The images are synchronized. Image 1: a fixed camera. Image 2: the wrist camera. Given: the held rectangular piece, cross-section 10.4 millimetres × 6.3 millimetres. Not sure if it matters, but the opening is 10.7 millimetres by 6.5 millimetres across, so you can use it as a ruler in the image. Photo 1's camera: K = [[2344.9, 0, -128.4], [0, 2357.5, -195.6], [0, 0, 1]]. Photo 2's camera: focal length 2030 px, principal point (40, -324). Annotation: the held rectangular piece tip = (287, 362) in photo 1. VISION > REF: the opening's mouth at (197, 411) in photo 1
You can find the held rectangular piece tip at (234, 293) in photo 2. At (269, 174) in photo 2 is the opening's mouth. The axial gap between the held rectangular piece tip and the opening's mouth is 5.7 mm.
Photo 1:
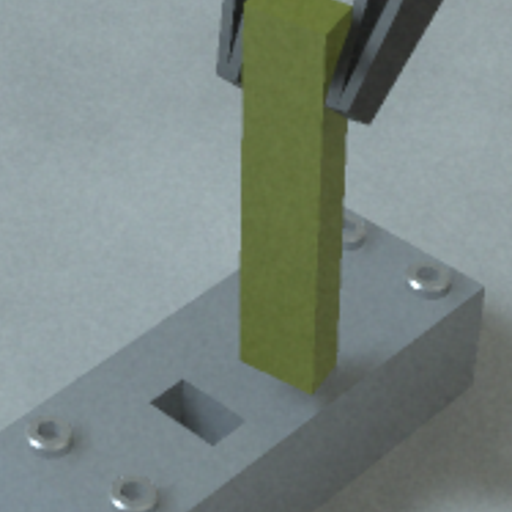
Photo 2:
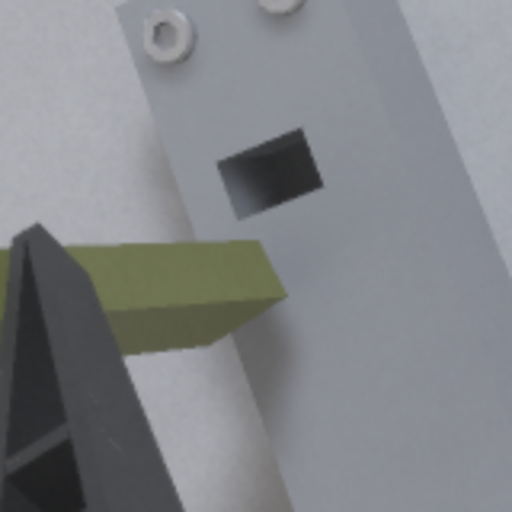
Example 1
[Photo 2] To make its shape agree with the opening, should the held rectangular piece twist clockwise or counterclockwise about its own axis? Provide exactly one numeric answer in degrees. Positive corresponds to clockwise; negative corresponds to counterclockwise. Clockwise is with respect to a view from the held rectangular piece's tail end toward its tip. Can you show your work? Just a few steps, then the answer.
Across its tip, its midline runs from (220, 265) to (248, 321)
Matched to the opening, that would run from (224, 262) to (243, 323)
So it's rolled about 10° counterclockwise
Answer: 10
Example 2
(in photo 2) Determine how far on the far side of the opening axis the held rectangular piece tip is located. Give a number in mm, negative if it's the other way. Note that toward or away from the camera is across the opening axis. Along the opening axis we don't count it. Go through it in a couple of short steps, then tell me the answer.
Photo 2: tip at (234, 293), opening at (269, 174)
Photo 1: tip at (287, 362), opening at (197, 411)
Let g be the gap along the axis, d the offset away from photo 2's camera, and s the offset downward in photo 2
s ≈ 10.7 mm
In photo 2 it looks 5.8 mm out along the axis: 0.4 g + 0.92 d - 0.06 s = 5.8
In photo 1 it looks 7.0 mm out along the axis: 0.74 g - 0.49 d + 0.46 s = 7.0
Solving: g = 5.8 mm, d = 4.5 mm
Answer: 4.5
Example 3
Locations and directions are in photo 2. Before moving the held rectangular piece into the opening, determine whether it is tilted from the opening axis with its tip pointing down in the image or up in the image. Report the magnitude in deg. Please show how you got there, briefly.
Tip at (234, 293)
30 mm back along its center line: (79, 304)
If it were straight, that would be at (97, 333)
The difference has a component of 31.5 px up in the image
At about 11.65 px/mm, that's 31.5 / 11.65 = 2.7 mm
Its tail end leans asin(2.7 / 30) = 5° that way, so its tip points down in the image
Answer: Down, 5 degrees
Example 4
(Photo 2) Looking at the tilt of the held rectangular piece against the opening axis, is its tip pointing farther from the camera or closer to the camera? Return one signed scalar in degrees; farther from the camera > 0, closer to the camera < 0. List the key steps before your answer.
Tip at (234, 293)
30 mm back along its center line: (79, 304)
If it were straight, that would be at (97, 333)
The difference has a component of 11.8 px farther from the camera
At about 9.72 px/mm, that's 11.8 / 9.72 = 1.2 mm
Its tail end leans asin(1.2 / 30) = 2° that way, so its tip points closer to the camera
Answer: -2
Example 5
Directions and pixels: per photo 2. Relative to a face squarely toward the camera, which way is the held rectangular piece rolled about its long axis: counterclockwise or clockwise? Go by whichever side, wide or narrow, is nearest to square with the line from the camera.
Counterclockwise
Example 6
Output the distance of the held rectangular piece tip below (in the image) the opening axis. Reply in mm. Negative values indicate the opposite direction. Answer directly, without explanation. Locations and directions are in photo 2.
10.7
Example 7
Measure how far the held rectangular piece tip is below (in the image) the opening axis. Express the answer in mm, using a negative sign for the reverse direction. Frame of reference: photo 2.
10.7
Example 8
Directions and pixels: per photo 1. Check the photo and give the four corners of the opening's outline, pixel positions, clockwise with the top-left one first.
(149, 402), (183, 378), (247, 421), (213, 446)
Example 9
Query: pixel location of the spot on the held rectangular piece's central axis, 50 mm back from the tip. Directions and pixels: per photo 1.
(296, 50)
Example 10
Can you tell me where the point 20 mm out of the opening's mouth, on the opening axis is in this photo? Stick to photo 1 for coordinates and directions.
(204, 286)
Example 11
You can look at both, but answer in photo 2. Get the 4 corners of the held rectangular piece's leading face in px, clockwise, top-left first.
(181, 290), (259, 239), (288, 296), (209, 346)
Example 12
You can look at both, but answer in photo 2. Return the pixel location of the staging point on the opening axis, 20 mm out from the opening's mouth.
(187, 188)
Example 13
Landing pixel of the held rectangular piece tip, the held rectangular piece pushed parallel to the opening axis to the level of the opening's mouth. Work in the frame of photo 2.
(256, 286)
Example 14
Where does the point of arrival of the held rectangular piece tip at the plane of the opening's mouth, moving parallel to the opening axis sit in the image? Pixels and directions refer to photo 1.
(285, 397)
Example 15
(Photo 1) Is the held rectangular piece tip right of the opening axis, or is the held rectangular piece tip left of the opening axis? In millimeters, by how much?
Right, 10.8 mm
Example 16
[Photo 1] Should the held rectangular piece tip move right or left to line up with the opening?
Left
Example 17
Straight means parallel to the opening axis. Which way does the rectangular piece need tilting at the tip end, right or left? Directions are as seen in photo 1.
Left
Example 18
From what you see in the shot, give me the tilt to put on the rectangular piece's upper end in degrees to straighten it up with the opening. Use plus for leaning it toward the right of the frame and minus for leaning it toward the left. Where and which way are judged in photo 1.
2°
